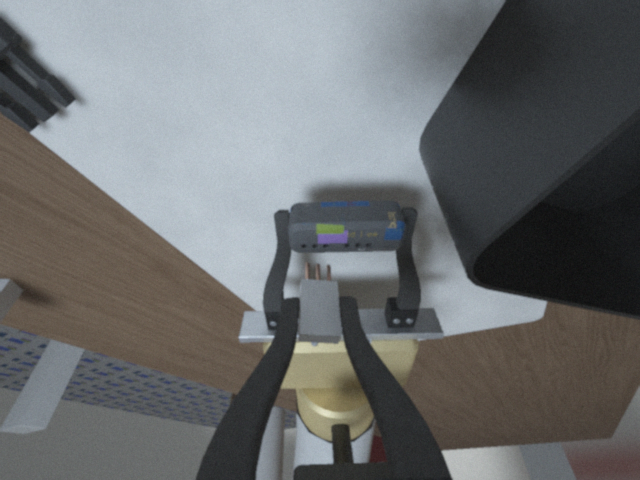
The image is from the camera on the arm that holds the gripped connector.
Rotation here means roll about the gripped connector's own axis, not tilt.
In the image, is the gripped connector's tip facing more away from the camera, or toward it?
Away
